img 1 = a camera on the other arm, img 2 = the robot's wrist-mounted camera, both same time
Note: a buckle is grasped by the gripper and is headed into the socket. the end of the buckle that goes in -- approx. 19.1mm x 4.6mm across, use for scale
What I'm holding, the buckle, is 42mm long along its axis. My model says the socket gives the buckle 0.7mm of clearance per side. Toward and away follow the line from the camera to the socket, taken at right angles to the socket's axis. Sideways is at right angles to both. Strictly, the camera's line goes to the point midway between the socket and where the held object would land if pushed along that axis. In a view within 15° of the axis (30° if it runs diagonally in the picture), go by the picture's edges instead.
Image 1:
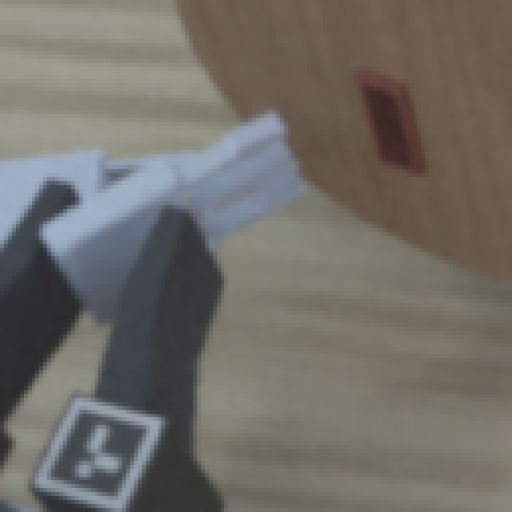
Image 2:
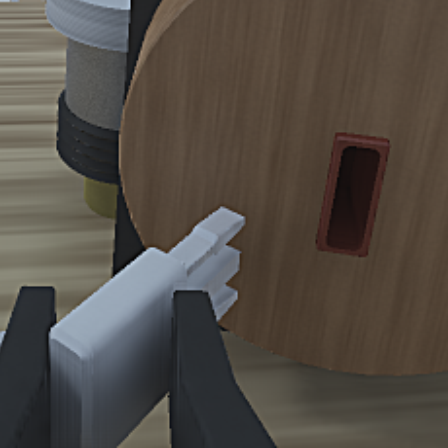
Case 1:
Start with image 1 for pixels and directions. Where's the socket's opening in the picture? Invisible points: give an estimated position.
[389, 129]
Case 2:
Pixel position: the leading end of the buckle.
[289, 152]
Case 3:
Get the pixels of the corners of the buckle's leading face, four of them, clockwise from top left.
[271, 111], [284, 128], [307, 192], [294, 175]
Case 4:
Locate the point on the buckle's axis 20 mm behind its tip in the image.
[185, 212]
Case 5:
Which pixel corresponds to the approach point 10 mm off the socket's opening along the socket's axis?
[357, 177]
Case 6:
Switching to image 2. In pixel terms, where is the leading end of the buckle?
[229, 253]
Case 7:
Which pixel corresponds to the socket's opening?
[352, 199]
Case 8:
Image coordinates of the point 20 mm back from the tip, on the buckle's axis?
[162, 317]
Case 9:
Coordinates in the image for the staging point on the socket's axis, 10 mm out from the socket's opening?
[359, 237]
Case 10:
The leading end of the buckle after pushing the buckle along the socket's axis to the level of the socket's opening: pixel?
[229, 239]
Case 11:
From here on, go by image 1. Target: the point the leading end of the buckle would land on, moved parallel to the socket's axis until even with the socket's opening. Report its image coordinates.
[301, 135]
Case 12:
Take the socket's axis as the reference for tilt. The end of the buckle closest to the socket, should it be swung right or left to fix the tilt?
It should be swung left.
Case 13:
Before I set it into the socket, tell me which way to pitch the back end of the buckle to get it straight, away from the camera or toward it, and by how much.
Toward the camera by 15°
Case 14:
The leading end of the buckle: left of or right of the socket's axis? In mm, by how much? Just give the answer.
11.2 mm left
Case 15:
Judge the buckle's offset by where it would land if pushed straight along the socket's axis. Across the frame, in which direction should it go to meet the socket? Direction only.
right
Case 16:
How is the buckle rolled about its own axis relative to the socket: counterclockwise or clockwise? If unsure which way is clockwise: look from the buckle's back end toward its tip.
Counterclockwise
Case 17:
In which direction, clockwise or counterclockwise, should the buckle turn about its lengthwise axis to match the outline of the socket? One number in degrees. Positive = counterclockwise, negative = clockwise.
-2
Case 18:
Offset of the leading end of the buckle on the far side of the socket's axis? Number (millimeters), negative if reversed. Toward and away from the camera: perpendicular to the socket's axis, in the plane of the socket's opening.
+19.7
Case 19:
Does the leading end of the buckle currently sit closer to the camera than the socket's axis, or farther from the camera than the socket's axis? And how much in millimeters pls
19.7 mm farther
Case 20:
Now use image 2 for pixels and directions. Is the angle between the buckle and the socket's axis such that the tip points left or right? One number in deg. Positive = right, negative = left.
+29
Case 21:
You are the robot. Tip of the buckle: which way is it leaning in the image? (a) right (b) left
a
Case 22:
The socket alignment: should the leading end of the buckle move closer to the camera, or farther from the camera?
Closer
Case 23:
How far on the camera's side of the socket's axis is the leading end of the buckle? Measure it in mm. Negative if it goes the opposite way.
-8.1
